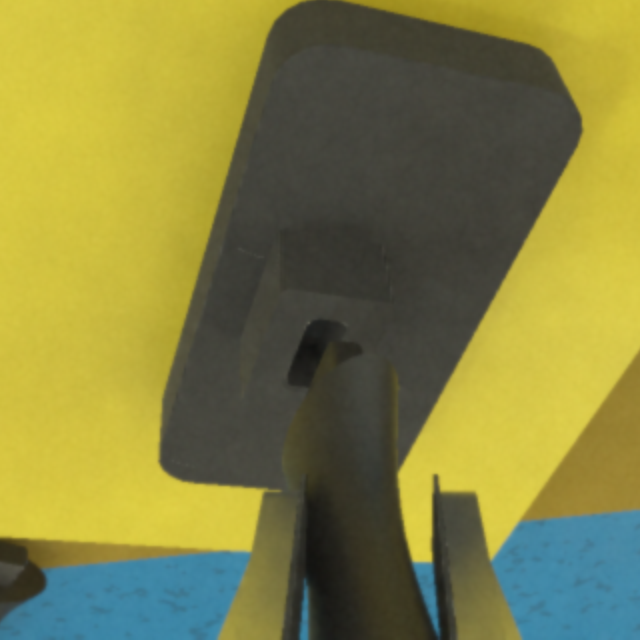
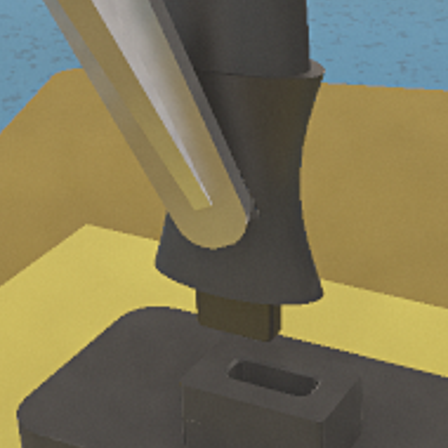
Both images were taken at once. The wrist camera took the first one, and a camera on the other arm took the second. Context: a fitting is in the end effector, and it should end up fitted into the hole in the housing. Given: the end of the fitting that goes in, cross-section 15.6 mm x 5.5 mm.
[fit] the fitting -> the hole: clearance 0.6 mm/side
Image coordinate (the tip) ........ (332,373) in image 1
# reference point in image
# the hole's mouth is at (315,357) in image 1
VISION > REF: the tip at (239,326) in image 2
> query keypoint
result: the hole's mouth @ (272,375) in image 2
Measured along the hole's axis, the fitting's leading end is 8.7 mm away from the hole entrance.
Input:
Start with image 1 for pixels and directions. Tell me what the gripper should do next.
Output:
Shift the fitting 2.3 mm left and 6.1 mm farther from the camera. Then slide it straight in.

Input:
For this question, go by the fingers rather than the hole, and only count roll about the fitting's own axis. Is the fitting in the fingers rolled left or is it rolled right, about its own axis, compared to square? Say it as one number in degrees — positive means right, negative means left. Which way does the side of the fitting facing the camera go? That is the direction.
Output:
18.2
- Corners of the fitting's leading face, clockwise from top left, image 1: (329,339), (363,343), (334,405), (303,402)
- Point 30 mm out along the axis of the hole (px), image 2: (268,228)
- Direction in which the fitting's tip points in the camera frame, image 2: [-0.02, 0.83, 0.55]
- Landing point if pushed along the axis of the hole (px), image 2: (241,367)
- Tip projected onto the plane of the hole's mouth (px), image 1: (327,331)
